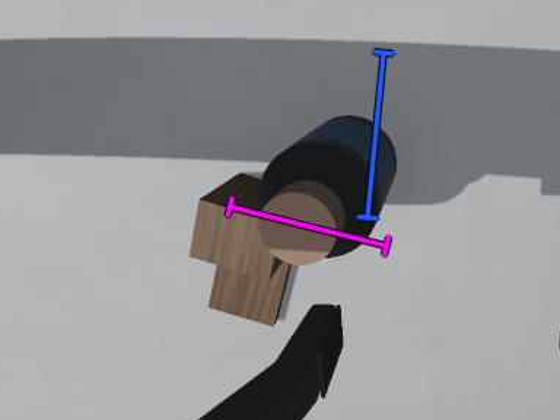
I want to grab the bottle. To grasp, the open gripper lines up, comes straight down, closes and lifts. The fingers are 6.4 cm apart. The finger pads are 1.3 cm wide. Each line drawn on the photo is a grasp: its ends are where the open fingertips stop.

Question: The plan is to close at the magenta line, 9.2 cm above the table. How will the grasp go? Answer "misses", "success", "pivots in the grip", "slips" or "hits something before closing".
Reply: success
